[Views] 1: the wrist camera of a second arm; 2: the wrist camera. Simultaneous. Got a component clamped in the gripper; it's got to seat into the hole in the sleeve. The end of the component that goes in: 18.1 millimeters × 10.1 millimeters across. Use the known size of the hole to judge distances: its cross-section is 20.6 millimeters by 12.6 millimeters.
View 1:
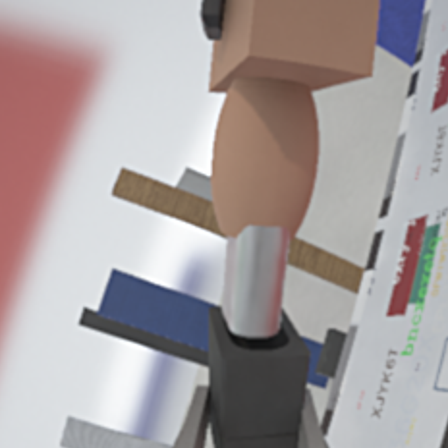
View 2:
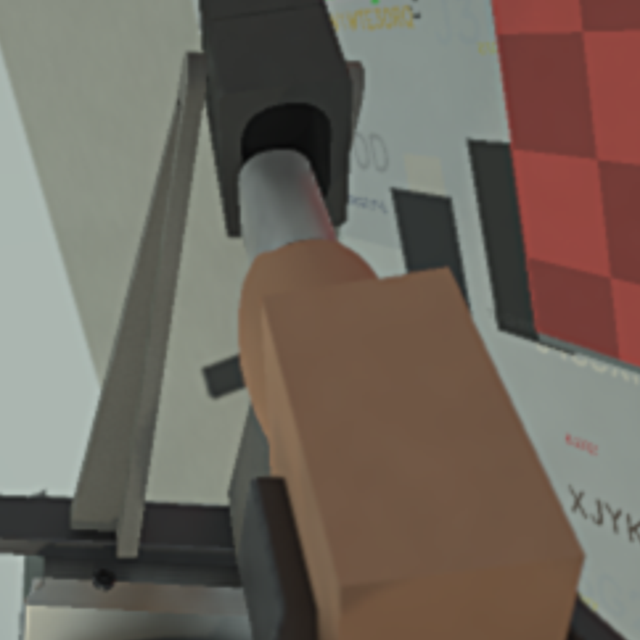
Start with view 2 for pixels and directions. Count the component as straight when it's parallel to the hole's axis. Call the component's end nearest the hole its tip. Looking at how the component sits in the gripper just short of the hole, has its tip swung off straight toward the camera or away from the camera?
Its tip has swung 2.5° away from the camera.

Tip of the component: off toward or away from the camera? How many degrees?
Away, 2.5°

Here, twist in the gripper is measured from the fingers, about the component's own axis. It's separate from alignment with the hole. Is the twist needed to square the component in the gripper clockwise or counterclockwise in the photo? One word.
clockwise

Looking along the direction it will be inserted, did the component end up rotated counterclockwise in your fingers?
Yes

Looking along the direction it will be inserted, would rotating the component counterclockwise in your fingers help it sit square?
No

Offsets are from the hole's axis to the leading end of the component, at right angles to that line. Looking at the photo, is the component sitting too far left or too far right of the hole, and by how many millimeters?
Too far left, 2.7 mm

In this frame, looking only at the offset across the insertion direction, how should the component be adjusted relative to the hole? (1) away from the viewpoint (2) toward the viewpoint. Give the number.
2

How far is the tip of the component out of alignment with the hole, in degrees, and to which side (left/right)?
3.1 degrees, left
